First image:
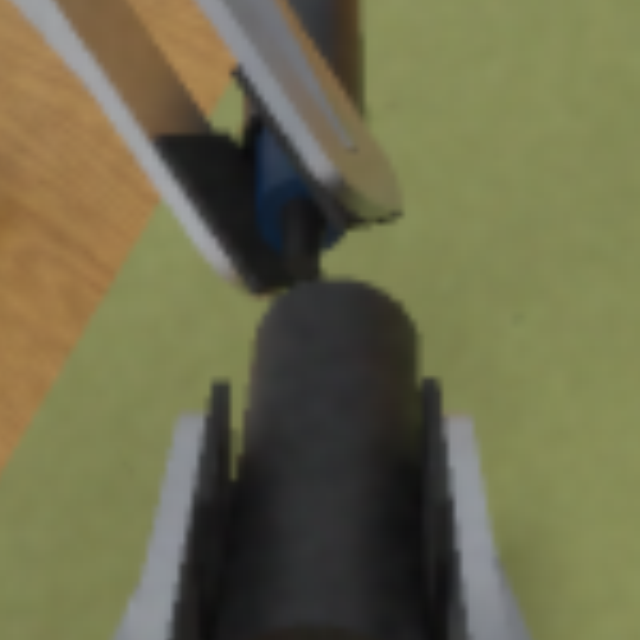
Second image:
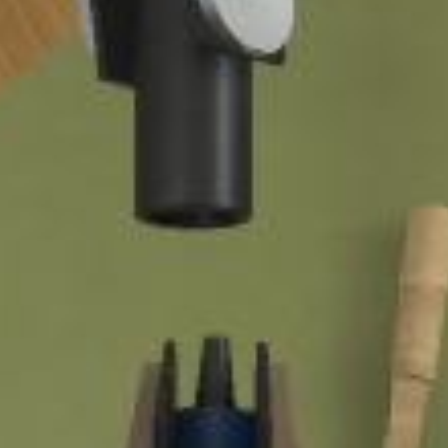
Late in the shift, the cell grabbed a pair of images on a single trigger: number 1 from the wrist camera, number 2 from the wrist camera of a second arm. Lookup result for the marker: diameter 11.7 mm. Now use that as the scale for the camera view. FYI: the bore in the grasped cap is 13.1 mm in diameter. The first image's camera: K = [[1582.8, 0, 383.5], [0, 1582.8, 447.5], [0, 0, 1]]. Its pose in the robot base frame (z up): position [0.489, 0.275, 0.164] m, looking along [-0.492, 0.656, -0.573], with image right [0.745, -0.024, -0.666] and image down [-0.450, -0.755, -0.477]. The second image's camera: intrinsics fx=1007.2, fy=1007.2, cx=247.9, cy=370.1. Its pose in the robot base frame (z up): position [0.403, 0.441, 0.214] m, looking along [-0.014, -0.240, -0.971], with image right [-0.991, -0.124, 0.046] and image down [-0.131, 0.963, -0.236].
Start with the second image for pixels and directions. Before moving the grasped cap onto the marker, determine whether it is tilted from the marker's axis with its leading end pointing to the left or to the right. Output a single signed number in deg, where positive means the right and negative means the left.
1
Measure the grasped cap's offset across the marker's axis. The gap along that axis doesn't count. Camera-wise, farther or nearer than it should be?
Farther
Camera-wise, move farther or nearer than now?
Nearer
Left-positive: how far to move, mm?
-3.5 mm
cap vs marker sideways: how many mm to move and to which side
3.5 mm, right
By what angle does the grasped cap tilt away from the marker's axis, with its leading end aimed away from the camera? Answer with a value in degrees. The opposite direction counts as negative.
4
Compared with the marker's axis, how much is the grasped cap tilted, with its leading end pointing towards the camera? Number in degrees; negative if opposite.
-4
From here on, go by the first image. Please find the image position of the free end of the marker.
x=301, y=265
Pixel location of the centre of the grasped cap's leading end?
x=336, y=348
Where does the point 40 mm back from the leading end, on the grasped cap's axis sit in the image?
x=322, y=614
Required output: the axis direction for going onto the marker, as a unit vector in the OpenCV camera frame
[-0.03, -0.63, 0.77]
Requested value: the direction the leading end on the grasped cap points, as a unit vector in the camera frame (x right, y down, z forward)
[0.01, -0.59, 0.81]
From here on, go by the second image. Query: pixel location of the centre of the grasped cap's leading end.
x=193, y=218
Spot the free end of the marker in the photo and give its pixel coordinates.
x=216, y=337
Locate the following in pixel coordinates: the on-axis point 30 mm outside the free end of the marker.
x=219, y=127
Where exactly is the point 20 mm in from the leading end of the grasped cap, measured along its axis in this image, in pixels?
x=193, y=79
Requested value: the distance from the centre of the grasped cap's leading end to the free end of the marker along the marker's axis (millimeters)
17.2 mm
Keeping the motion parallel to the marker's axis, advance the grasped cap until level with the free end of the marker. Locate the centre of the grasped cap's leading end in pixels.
x=190, y=339
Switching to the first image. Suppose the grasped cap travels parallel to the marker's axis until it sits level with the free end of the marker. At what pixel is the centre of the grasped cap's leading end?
x=335, y=256
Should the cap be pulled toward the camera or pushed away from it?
pushed
